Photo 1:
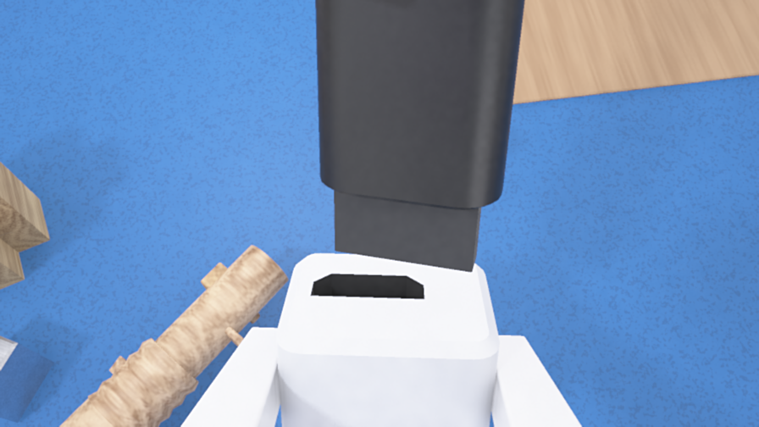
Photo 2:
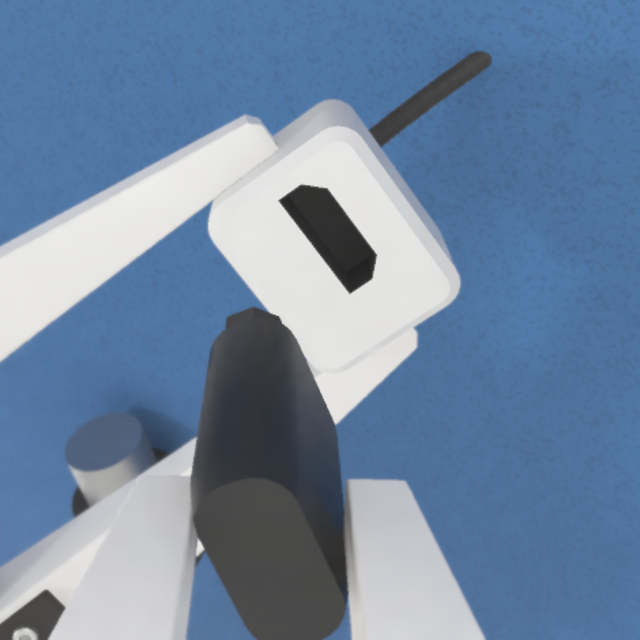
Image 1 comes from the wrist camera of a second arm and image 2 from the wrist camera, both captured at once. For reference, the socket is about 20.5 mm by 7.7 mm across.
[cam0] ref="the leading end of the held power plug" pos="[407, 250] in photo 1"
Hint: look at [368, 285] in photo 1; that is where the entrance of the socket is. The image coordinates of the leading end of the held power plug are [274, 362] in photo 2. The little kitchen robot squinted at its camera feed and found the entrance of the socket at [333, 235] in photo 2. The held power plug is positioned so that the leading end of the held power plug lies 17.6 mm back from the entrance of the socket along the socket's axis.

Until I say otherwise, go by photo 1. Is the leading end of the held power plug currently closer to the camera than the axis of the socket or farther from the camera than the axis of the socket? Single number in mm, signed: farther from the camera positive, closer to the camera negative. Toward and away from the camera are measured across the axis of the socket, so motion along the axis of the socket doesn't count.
-16.6
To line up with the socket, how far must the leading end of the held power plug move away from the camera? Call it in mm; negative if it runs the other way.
16.6
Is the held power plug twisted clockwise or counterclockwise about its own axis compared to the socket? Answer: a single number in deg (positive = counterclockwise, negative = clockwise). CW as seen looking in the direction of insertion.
-14
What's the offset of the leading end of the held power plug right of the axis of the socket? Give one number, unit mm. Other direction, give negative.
6.3
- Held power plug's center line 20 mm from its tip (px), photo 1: [413, 121]
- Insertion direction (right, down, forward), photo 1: [-0.02, 0.89, 0.46]
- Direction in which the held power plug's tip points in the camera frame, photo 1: [-0.02, 0.89, 0.46]
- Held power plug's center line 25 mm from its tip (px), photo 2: [273, 444]
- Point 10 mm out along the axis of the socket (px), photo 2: [336, 255]
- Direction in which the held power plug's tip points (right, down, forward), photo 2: [0.02, -0.38, 0.93]
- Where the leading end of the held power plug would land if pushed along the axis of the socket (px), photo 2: [275, 318]
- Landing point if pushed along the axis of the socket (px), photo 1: [403, 344]
